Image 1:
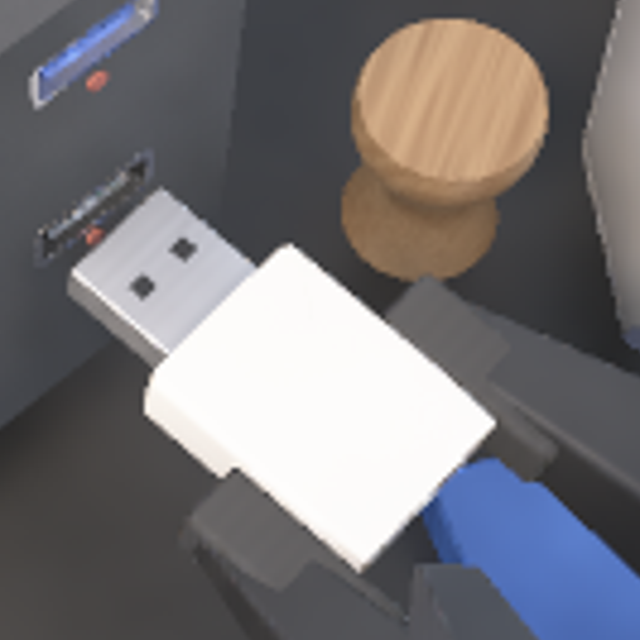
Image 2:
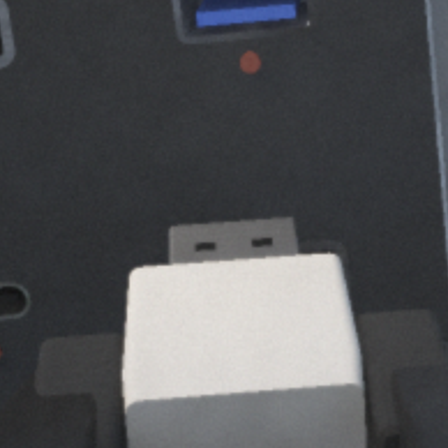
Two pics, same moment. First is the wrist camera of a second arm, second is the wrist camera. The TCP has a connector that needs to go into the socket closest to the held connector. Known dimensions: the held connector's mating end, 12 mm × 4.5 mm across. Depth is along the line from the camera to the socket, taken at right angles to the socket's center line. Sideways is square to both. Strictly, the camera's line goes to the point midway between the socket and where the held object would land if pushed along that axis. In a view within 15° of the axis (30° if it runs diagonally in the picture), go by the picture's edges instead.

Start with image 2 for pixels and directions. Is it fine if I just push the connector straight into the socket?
Not yet. Swing the connector's rear end 8° left, pivoting on its tip. Turn it 3° counterclockwise, as seen from its rear end. Move the connector 0.0049 m right and 0.0051 m away from the camera. Then slide it straight in.

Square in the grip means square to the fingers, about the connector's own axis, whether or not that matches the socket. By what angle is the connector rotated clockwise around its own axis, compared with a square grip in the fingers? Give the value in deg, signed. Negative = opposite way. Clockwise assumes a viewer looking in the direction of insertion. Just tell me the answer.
0
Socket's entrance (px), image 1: x=94, y=208
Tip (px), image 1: x=112, y=238
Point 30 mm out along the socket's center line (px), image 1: x=315, y=433
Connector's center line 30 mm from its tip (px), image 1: x=368, y=456
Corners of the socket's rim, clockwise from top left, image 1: x=41, y=235, x=146, y=155, x=144, y=182, x=42, y=261
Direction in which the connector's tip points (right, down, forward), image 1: [-0.73, -0.66, 0.18]
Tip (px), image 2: x=233, y=242
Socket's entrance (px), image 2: x=276, y=278
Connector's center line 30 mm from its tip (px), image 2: x=244, y=393
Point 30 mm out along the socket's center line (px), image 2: x=251, y=410
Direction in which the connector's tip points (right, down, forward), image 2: [-0.09, -0.35, 0.93]
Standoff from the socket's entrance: 0.0059 m
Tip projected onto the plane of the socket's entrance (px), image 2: x=239, y=221
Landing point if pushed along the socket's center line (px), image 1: x=69, y=194

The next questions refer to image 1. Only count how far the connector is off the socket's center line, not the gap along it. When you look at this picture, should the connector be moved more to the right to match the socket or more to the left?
right
